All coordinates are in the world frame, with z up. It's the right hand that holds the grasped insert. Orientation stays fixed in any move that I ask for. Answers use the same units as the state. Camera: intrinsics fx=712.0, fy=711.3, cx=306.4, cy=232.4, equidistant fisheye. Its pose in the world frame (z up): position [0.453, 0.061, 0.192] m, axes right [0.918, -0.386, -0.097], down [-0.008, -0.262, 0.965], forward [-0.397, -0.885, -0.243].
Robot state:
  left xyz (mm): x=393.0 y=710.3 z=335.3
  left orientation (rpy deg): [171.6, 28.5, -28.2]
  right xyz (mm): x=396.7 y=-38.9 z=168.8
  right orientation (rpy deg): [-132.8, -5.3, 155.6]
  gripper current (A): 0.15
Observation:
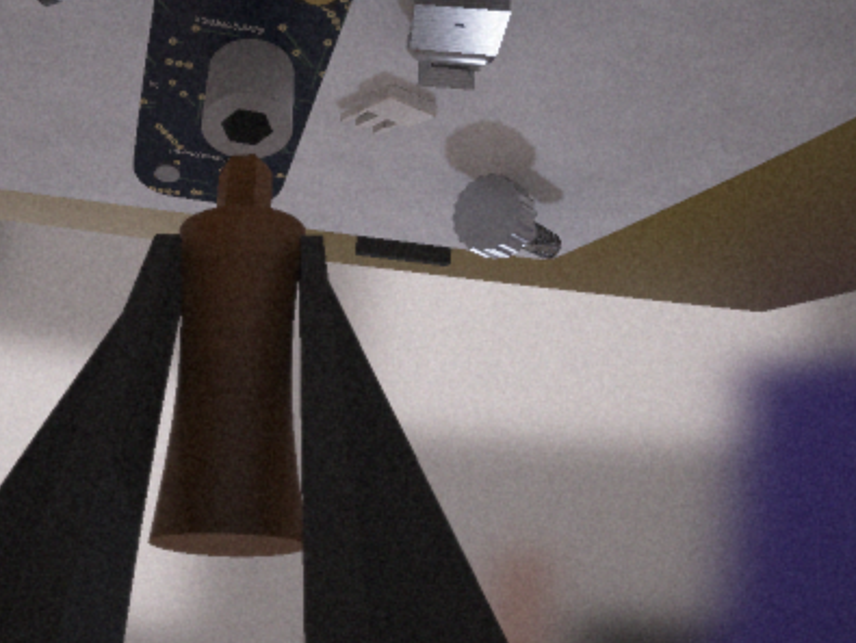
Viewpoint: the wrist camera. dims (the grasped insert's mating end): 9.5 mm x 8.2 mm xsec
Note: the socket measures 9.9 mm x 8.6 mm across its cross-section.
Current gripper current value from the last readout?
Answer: 0.15 A
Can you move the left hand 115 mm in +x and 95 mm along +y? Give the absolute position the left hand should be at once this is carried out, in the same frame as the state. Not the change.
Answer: x=508.0 y=805.3 z=335.3
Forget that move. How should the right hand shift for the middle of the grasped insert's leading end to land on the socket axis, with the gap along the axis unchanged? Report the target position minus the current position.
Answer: x=0.7 y=2.1 z=-0.9
